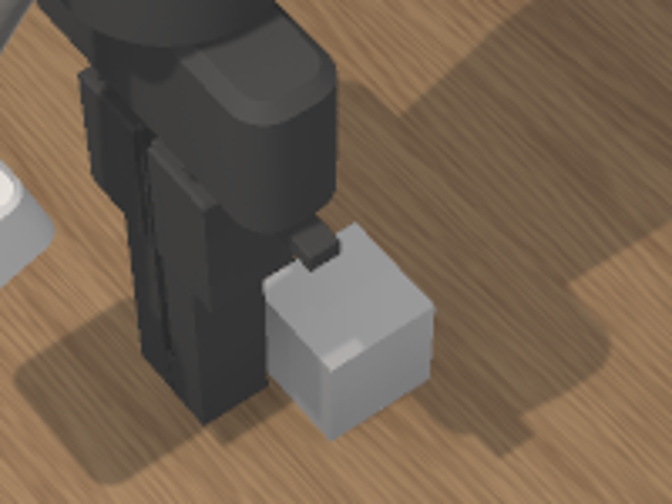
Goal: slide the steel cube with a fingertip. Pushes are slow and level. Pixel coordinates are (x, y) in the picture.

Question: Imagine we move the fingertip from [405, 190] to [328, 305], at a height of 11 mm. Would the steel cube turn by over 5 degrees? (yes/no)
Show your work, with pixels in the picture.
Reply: In the picture, it goes mostly down.
The center of mass is at [343, 332]. Projected to the push's height, it's at [342, 347].
The push's line passes left of the center of mass.
Pushing down, left of the center of mass, turns it counterclockwise.
Answer: yes
